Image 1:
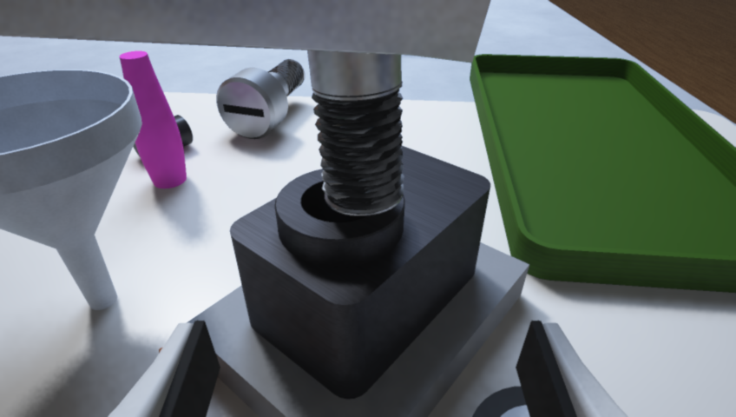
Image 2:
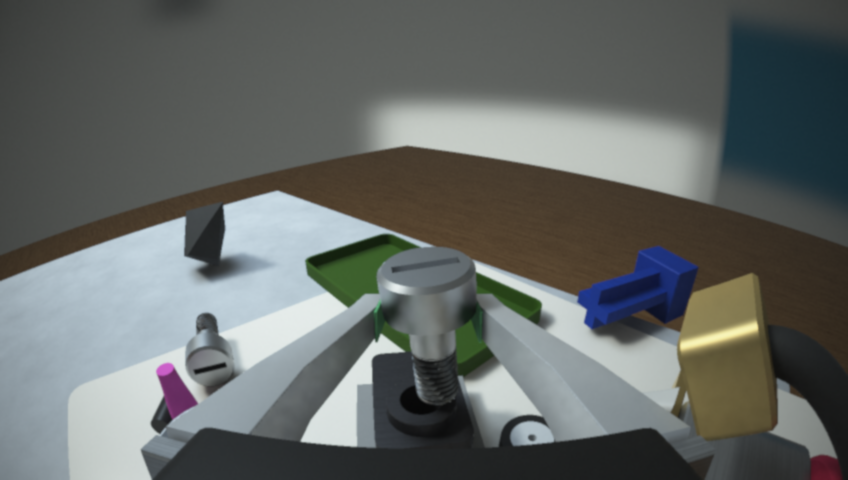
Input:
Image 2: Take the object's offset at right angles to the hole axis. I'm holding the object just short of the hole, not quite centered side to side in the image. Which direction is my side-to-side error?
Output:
Rightward.

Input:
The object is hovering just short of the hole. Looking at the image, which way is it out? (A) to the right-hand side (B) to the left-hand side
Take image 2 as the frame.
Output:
A

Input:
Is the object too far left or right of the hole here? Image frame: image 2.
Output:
right

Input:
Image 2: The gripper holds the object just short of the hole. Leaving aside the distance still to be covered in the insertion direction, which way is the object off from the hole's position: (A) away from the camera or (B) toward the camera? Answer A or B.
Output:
A

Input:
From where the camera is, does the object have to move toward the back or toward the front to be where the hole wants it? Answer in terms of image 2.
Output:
front

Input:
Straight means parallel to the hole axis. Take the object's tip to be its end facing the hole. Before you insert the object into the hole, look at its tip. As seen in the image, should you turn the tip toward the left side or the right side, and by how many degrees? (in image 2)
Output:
The left side, 5 degrees

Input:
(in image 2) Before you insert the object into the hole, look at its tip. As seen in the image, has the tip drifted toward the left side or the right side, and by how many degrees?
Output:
The right side, 5 degrees
